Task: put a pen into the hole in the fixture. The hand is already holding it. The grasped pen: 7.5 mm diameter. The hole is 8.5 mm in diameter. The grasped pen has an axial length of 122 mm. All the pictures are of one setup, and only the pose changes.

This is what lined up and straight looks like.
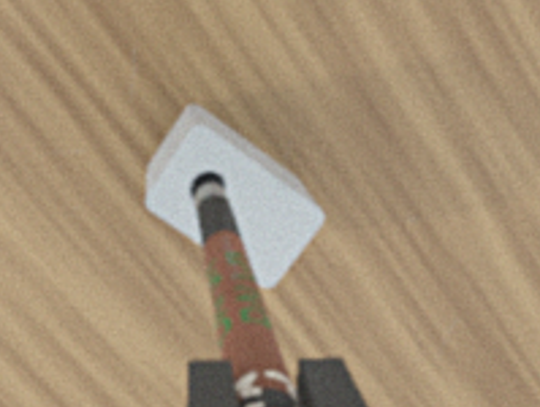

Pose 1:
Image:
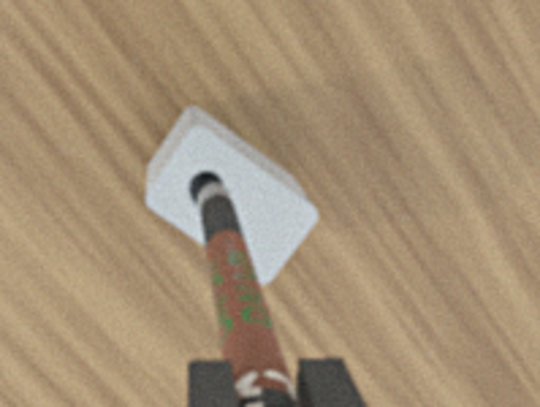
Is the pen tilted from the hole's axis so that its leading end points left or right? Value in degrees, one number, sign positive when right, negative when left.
0
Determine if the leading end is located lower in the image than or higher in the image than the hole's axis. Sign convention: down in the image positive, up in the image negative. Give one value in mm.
-1.3
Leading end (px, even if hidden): (214, 199)
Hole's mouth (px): (206, 189)
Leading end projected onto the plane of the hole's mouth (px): (210, 183)
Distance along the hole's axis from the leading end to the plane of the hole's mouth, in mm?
Hard to tell from nearly end-on: roughly 11 to 33 mm. A side view would settle it.

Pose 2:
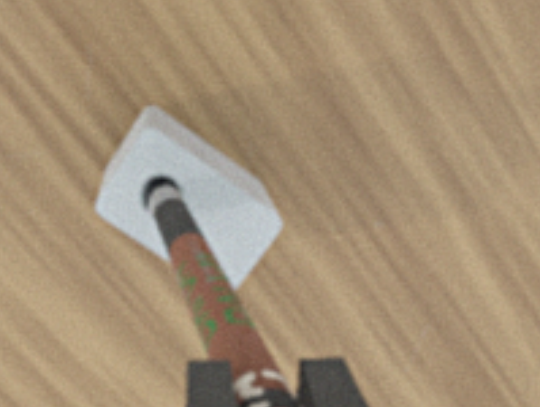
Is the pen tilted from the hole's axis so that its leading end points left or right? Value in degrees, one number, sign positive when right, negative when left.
-5
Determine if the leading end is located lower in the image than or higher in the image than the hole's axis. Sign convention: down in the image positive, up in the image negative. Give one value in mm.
1.1
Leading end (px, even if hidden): (165, 202)
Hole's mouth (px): (161, 195)
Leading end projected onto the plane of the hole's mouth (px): (165, 200)
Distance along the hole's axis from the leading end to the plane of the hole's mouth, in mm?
Hard to tell from nearly end-on: roughly 0 to 17 mm. A side view would settle it.

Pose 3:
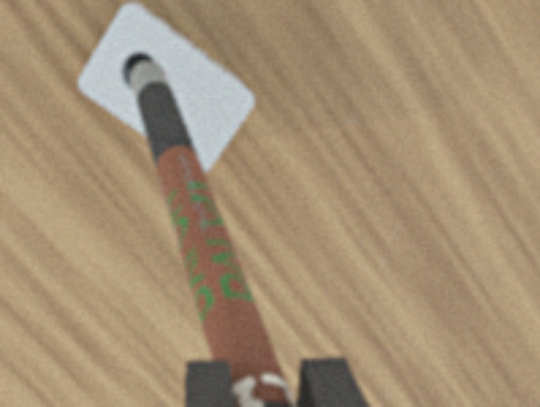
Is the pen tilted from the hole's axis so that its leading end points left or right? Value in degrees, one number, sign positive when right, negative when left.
-7
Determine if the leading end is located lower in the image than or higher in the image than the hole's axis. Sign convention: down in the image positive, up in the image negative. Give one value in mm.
-1.3
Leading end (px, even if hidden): (148, 77)
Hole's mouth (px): (140, 71)
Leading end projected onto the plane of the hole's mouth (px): (149, 65)
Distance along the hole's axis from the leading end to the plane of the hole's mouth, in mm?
Hard to tell from nearly end-on: roughly 24 to 46 mm. A side view would settle it.

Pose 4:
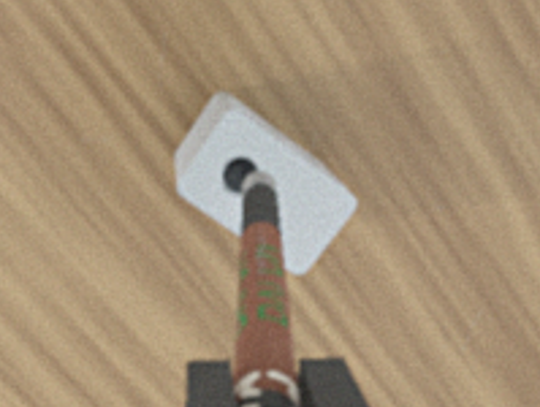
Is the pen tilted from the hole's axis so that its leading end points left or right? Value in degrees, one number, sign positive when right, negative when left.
6
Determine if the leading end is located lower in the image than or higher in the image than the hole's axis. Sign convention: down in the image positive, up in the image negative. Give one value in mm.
0.4
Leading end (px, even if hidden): (259, 187)
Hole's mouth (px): (241, 176)
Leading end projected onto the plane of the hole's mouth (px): (254, 177)
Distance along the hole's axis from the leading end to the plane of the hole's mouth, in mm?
Hard to tell from nearly end-on: roughly 4 to 26 mm. A side view would settle it.

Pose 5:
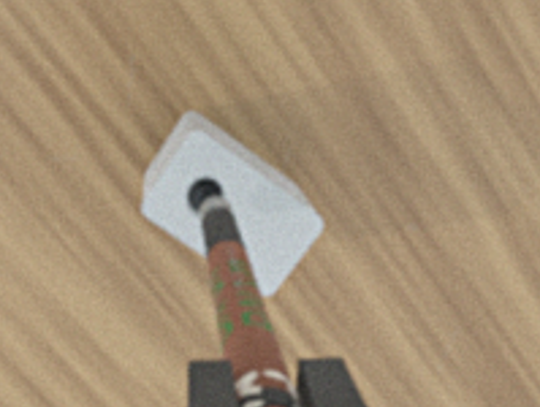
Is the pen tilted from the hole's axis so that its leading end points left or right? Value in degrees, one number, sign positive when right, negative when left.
0
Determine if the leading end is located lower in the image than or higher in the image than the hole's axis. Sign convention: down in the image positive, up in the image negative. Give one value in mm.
2.2
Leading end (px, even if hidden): (215, 212)
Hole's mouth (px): (205, 197)
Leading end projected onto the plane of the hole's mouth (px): (214, 206)
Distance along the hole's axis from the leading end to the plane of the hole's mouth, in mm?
Hard to tell from nearly end-on: roughly 0 to 21 mm. A side view would settle it.

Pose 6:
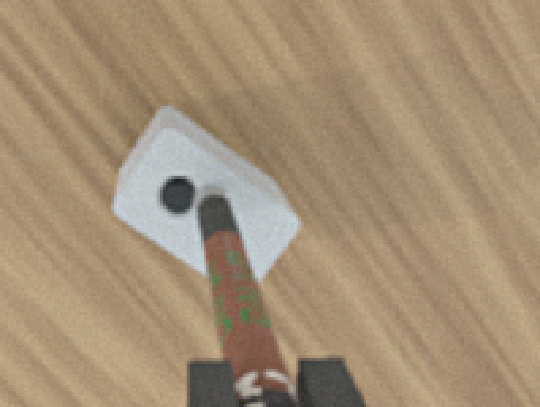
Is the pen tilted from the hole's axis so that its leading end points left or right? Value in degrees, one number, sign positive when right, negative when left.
0
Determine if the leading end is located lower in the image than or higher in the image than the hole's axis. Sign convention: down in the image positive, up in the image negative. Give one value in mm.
0.7
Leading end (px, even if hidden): (211, 199)
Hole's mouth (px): (178, 196)
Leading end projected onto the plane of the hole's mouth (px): (211, 199)
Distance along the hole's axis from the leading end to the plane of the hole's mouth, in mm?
Hard to tell from nearly end-on: roughly 0 to 15 mm. A side view would settle it.

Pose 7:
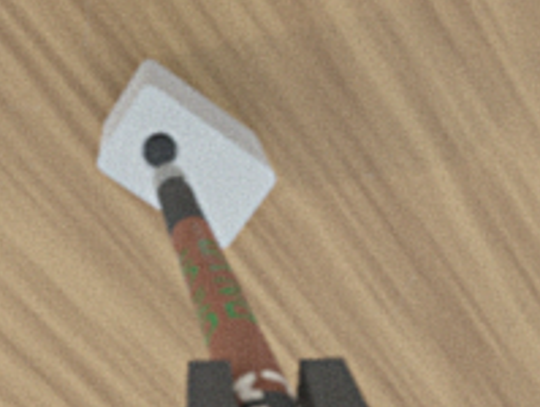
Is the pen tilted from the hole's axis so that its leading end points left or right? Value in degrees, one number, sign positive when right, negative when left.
-5
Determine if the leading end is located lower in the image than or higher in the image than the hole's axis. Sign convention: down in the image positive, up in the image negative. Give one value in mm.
2.4
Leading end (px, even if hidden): (168, 179)
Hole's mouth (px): (160, 151)
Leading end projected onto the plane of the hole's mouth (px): (167, 161)
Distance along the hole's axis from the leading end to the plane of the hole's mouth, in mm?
Hard to tell from nearly end-on: roughly 9 to 31 mm. A side view would settle it.
